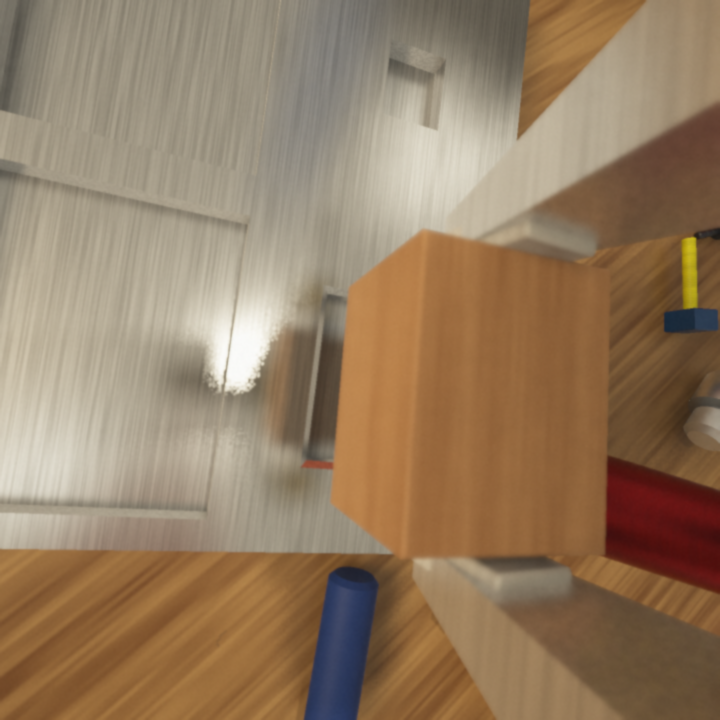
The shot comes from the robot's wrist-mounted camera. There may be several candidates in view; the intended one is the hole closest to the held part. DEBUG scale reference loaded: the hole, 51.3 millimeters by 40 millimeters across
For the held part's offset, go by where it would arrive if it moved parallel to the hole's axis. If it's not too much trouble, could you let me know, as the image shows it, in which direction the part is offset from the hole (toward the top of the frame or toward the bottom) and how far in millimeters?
Toward the bottom of the frame, 3.5 mm
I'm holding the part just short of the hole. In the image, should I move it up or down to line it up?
up
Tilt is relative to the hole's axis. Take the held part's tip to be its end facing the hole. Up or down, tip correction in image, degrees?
Up 3°
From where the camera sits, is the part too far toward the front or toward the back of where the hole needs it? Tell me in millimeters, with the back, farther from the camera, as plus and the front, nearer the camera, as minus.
-6.3 mm
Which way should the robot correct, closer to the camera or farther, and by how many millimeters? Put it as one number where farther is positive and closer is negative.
+6.3 mm
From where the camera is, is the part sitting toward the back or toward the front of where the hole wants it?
front
